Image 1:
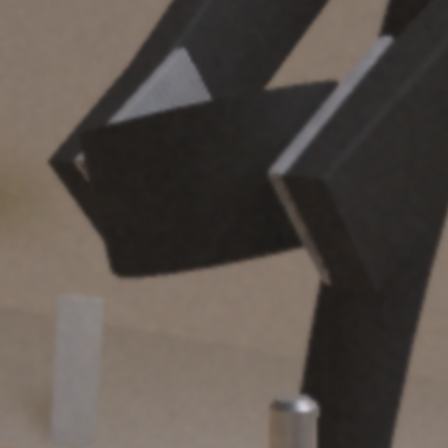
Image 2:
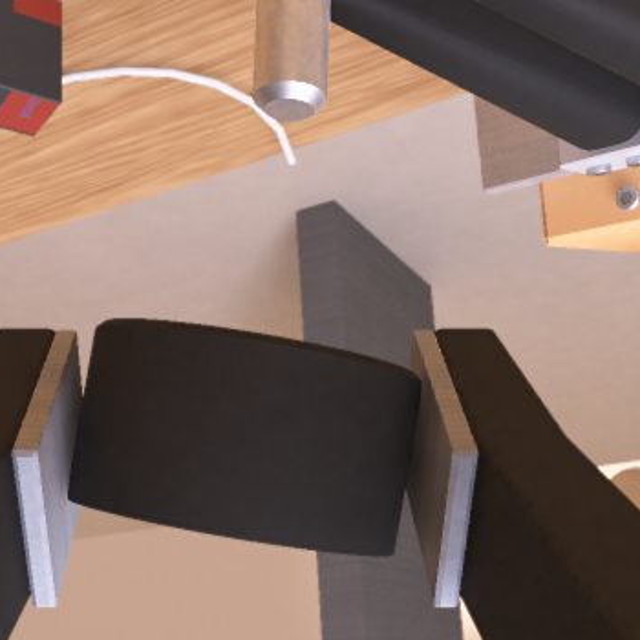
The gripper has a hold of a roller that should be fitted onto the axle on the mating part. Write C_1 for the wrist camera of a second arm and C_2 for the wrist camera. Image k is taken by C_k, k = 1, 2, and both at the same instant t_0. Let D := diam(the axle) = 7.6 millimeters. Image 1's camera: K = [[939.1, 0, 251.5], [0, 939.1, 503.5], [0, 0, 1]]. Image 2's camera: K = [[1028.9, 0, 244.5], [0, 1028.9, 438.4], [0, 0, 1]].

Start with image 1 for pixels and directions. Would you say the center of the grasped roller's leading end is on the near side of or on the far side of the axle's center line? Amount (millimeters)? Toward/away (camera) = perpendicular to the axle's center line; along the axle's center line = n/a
near side, 6.0 mm

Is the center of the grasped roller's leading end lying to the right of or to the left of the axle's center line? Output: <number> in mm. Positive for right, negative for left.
-8.3

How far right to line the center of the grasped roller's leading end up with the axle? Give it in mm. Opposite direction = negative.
+8.3

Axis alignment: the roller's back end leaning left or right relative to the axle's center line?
left

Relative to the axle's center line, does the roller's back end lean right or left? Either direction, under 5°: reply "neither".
left
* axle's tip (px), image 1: [292, 398]
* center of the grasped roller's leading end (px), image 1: [235, 251]
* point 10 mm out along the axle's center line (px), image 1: [292, 334]
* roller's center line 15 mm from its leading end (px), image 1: [213, 140]
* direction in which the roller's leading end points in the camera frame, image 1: [0.19, 0.92, 0.34]
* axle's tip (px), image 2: [289, 110]
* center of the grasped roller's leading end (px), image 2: [260, 351]
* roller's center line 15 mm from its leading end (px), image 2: [236, 488]
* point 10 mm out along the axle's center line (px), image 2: [285, 204]
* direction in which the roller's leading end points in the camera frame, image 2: [0.17, -0.99, 0.01]
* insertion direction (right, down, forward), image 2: [0.05, -0.99, 0.14]
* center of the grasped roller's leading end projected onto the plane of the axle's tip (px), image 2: [269, 150]
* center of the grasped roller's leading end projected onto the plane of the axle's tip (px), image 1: [238, 408]

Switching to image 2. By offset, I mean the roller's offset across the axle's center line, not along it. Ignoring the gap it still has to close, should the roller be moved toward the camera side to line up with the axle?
Yes
